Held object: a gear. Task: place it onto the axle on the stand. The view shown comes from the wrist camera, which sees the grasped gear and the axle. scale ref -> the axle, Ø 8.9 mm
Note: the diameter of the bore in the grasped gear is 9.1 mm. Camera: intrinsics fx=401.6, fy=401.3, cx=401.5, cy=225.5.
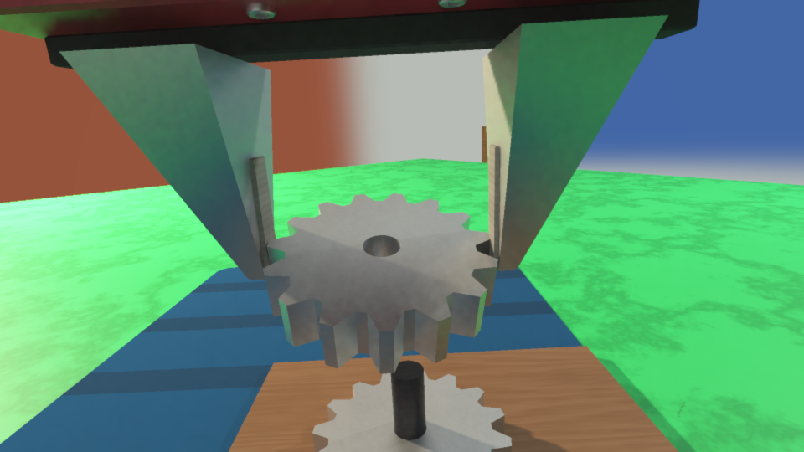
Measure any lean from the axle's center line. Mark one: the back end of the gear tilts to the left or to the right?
right
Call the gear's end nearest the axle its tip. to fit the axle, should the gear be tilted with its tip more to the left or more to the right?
right
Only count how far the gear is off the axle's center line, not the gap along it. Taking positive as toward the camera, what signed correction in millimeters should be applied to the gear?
+1 mm
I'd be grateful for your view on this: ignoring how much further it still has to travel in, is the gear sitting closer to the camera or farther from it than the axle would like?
farther
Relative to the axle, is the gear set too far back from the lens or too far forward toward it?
Too far back from the lens, 1 mm.
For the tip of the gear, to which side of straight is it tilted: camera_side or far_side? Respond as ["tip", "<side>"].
["tip", "far_side"]
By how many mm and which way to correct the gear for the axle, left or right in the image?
5 mm right
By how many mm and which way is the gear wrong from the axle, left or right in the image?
5 mm left
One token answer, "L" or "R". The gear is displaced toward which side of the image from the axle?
L
